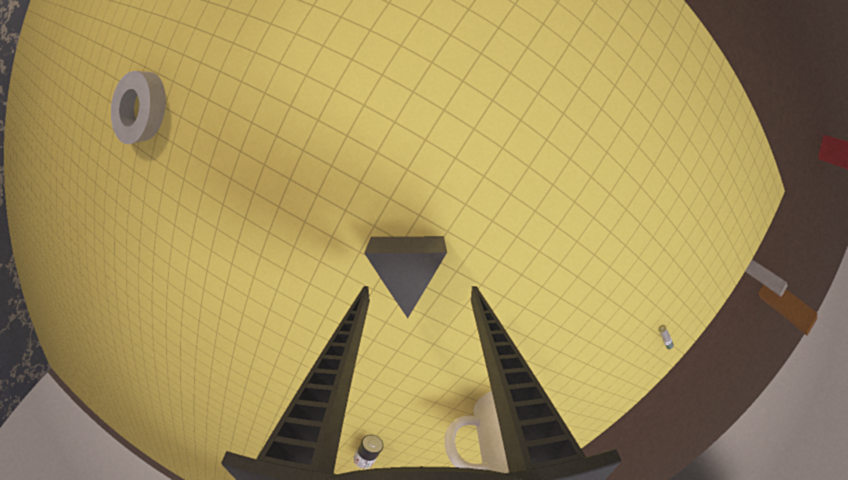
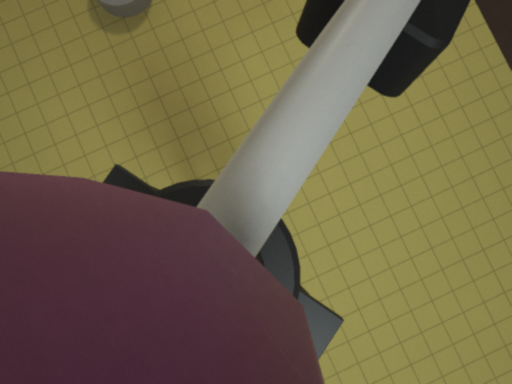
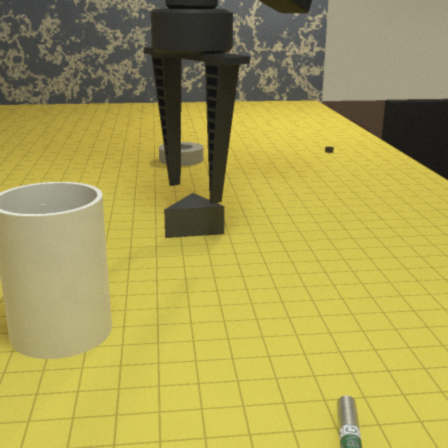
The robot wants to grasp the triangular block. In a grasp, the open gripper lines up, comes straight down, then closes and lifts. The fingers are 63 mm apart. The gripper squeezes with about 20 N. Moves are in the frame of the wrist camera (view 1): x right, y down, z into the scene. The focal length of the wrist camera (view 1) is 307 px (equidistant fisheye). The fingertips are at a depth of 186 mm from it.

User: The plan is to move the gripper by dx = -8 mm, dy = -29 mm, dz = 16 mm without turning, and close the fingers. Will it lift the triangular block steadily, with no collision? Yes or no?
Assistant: Yes

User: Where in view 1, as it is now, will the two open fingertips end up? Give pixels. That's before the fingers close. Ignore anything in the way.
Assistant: (361, 245) and (456, 245)
